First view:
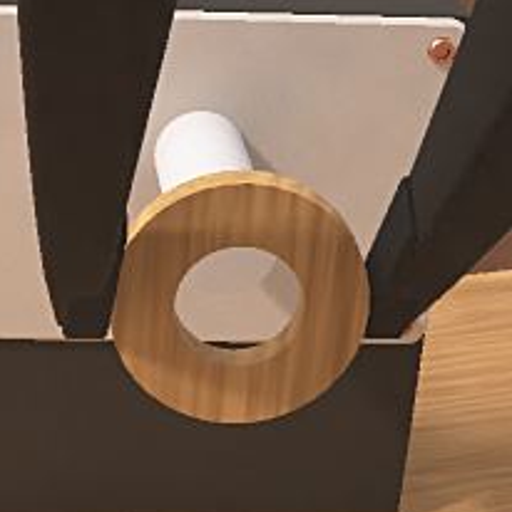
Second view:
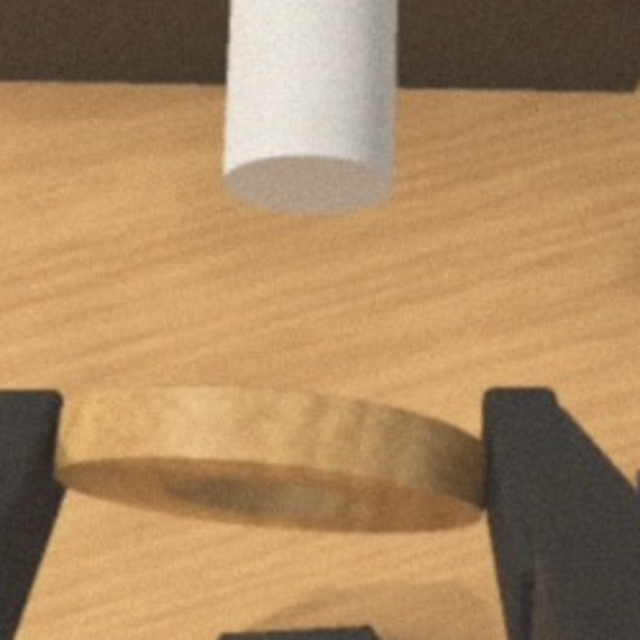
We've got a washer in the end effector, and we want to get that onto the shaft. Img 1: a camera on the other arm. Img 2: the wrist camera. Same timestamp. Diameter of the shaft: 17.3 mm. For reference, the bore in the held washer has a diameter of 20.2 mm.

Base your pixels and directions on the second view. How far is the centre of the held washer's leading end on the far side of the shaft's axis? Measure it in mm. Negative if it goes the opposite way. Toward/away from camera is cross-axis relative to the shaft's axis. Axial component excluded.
-3.8

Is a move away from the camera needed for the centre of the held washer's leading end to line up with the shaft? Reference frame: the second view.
Yes

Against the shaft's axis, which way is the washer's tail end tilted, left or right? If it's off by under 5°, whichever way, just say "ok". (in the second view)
ok

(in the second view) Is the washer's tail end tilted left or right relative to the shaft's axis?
Left

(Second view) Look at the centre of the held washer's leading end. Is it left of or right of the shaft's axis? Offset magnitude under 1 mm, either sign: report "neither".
Left

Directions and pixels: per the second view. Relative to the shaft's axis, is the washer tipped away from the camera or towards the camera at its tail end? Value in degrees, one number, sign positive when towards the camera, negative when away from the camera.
1
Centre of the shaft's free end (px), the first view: (228, 248)
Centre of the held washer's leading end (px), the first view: (236, 291)
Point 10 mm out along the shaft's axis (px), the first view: (235, 272)
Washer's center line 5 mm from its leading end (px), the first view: (238, 304)
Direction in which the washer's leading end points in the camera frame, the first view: [-0.01, -0.51, 0.86]
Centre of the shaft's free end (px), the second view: (307, 185)
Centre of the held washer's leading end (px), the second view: (274, 434)
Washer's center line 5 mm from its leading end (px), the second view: (269, 486)
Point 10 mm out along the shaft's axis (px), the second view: (304, 279)
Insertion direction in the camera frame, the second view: [0.03, -0.98, 0.21]
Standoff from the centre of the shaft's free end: 26.6 mm
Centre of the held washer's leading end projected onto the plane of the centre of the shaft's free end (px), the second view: (284, 171)
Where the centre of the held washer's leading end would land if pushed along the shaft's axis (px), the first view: (217, 226)
